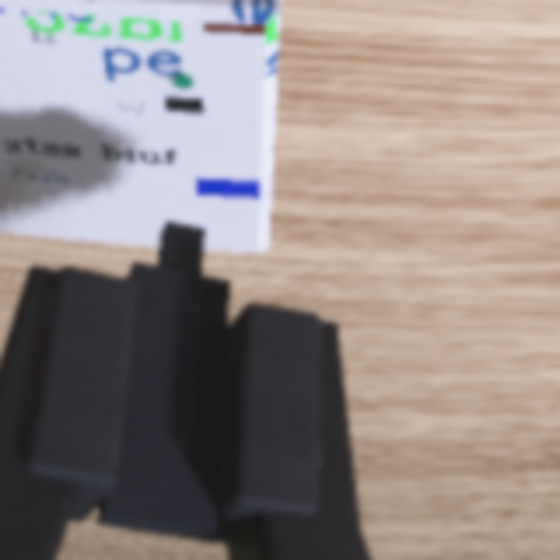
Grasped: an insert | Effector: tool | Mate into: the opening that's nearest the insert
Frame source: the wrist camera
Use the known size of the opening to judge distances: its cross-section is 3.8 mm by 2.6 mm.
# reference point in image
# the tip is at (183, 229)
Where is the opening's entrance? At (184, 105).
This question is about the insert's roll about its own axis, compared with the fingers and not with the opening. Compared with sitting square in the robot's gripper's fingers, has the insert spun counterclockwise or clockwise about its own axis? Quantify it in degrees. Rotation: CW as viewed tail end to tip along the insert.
Unclear from this view: somewhere between 8 degrees clockwise and 31 degrees counterclockwise. A closer look or another angle would help.
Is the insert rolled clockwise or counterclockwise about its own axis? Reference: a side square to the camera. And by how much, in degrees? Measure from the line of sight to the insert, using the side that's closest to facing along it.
Unclear from this view: somewhere between 44 degrees clockwise and 5 degrees clockwise. A closer look or another angle would help.
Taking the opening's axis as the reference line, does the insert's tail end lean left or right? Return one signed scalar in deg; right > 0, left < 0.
0
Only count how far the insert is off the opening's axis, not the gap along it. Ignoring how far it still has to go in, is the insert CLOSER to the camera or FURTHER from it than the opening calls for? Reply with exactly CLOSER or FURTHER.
CLOSER
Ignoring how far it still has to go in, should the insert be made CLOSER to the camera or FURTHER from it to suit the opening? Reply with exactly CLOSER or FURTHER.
FURTHER
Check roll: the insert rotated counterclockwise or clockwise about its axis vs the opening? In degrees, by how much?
Can't tell exactly from this view: probably between 31 degrees clockwise and 8 degrees counterclockwise. I'd look again from closer, or from another side.
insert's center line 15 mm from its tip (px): (168, 385)
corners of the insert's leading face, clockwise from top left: (166, 219), (206, 227), (199, 239), (160, 231)
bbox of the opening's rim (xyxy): [164, 96, 204, 114]
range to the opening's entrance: 11.7 cm
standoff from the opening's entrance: 16.5 mm
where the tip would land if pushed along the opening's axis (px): (197, 82)
